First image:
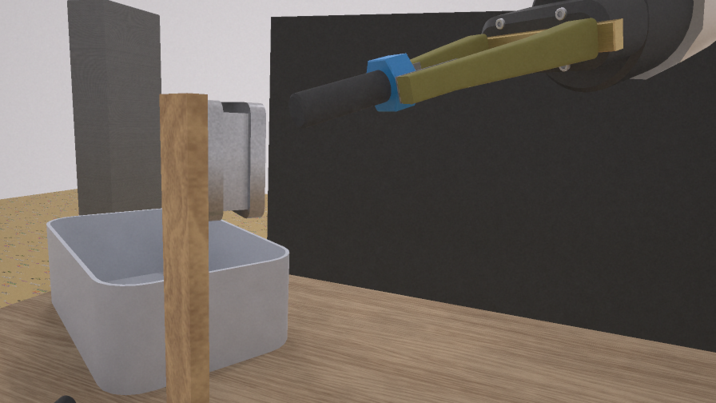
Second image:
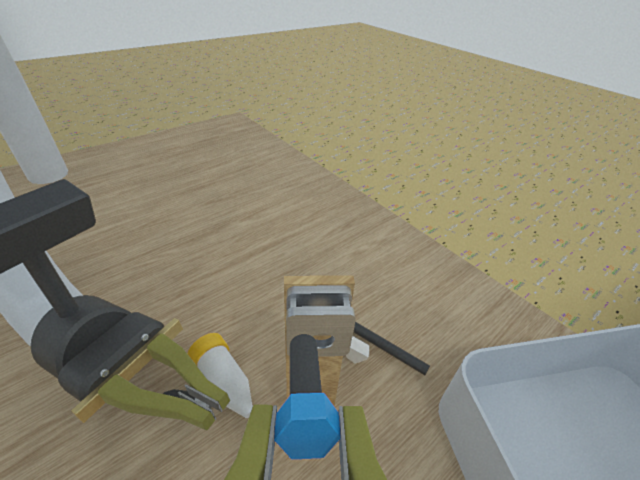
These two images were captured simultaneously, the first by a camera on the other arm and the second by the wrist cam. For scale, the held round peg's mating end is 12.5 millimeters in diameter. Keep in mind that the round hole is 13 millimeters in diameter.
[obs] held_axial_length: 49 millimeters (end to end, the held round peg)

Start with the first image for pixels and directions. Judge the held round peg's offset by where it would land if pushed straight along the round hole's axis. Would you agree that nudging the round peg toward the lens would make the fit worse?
Yes
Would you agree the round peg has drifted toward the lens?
Yes
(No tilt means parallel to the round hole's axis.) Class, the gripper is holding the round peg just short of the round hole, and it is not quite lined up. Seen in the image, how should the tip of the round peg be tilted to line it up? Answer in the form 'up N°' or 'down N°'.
up 17.5°
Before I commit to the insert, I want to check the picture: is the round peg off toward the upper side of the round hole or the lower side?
It's off toward the upper side in the picture.
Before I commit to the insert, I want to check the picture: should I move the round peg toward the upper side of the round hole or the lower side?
Move it toward the lower side in the picture.
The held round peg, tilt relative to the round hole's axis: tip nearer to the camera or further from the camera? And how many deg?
Further, 0.6°
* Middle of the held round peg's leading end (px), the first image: (296, 111)
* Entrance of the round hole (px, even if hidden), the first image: (244, 167)
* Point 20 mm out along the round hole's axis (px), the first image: (295, 167)
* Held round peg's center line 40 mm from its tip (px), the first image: (385, 85)
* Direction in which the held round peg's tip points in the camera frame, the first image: [-0.80, 0.35, -0.48]
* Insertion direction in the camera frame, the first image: [-0.83, 0.06, -0.55]
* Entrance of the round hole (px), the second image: (322, 341)
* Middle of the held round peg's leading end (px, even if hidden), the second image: (303, 343)
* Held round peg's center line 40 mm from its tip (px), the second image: (307, 417)
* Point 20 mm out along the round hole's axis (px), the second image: (324, 376)
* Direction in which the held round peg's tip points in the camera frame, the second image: [-0.08, -0.40, 0.91]
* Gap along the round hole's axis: 14.5 mm
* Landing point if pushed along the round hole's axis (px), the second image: (302, 317)
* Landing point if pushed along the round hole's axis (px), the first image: (256, 109)
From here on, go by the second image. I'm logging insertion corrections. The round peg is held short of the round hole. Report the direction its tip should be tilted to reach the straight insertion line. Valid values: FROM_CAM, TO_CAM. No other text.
TO_CAM
